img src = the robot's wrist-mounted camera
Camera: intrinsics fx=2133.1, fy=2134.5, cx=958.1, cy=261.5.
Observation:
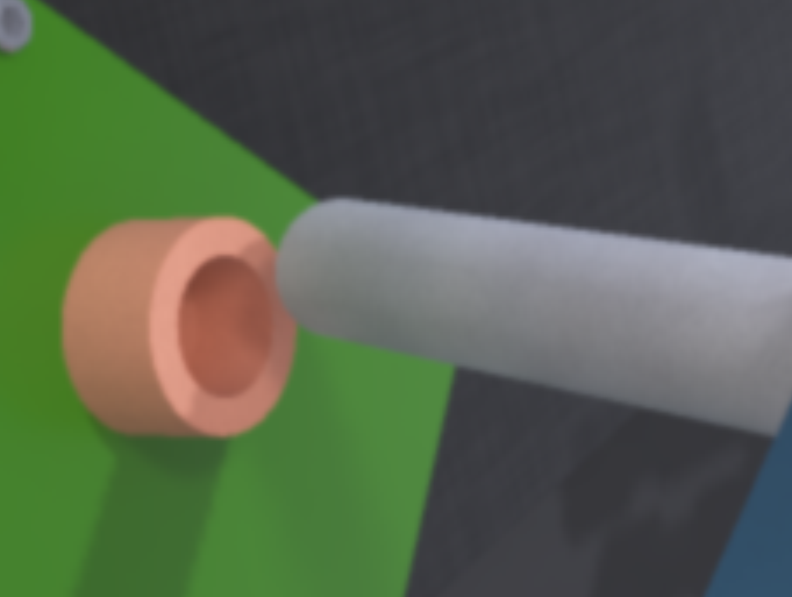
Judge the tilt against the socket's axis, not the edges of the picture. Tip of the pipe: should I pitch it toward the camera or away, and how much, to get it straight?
Toward, 24°

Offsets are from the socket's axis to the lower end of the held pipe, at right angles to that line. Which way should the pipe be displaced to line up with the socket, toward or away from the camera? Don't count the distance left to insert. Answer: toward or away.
toward

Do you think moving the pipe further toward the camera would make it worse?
No

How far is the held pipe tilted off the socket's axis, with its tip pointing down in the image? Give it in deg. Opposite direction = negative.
-6

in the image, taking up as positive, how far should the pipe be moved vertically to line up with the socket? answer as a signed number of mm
-6 mm

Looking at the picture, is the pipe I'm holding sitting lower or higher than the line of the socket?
higher

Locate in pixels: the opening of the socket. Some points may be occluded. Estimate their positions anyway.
(226, 326)

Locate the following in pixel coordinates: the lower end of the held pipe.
(339, 268)

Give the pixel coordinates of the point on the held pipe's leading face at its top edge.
(342, 199)

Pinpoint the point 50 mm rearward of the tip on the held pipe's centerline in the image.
(605, 315)

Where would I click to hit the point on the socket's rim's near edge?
(177, 328)

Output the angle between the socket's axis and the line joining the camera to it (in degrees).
51°

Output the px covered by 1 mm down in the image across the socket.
9.0

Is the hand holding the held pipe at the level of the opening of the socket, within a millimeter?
No

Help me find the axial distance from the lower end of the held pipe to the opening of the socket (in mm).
11 mm

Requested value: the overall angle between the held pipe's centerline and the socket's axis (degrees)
25°
